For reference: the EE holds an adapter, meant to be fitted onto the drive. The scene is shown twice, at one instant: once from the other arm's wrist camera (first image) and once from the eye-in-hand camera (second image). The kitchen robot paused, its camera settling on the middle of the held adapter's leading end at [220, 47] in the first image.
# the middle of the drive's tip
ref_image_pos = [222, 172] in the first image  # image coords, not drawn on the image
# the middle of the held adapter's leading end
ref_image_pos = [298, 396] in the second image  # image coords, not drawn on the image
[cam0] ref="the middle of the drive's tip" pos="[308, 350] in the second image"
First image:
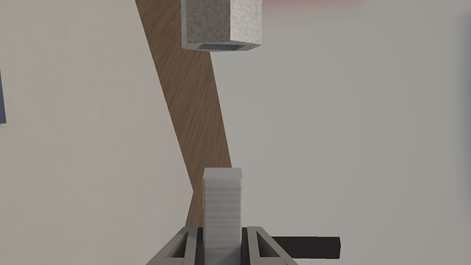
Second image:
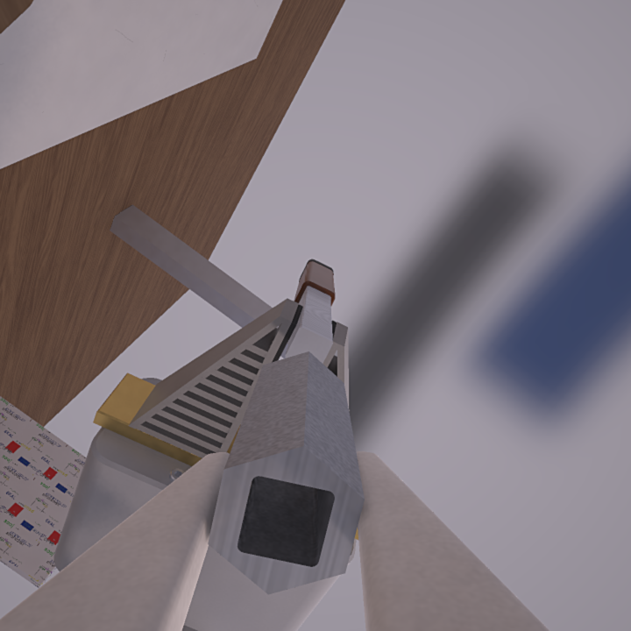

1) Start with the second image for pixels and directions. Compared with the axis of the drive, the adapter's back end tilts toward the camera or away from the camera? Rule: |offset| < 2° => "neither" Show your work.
Leading end at [298, 396]
30 mm back along its center line: [292, 456]
If it were straight, that would be at [289, 468]
The difference has a component of 11.5 px toward the camera
At about 6.08 px/mm, that's 11.5 / 6.08 = 1.9 mm
Its back end leans asin(1.9 / 30) = 4° that way, so its leading end points away from the camera
Final answer: Toward

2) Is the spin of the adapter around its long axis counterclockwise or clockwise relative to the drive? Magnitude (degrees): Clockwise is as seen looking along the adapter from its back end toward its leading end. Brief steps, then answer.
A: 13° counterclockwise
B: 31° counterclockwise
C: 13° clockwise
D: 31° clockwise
Across its leading end, its midline runs from [258, 387] to [338, 405]
Matched to the drive, that would run from [261, 378] to [335, 413]
So it's rolled about 13° counterclockwise
Final answer: A

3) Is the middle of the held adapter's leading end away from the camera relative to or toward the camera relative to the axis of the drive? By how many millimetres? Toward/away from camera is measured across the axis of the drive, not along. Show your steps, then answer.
The second image: leading end at [298, 396], drive at [308, 350]
The first image: leading end at [220, 47], drive at [222, 172]
Let g be the gap along the axis, d the offset away from the second image's camera, and s the offset to the right in the second image
s ≈ -1.2 mm
In the second image it looks 9.5 mm out along the axis: 0.28 g + 0.96 d + 0.01 s = 9.5
In the first image it looks 28.8 mm out along the axis: 0.96 g - 0.27 d + 0.09 s = 28.8
Solving: g = 30.4 mm, d = 1.0 mm
Final answer: 1.0 mm away

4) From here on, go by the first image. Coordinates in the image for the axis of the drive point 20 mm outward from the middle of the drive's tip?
[223, 92]

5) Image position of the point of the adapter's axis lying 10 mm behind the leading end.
[220, 2]

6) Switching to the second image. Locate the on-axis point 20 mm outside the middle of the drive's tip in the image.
[306, 375]

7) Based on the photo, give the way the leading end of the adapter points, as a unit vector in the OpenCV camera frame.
[0.00, -0.16, 0.99]

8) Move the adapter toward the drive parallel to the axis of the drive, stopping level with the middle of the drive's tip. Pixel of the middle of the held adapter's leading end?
[304, 353]

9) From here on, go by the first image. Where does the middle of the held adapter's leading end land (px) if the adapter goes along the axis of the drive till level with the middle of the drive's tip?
[219, 174]
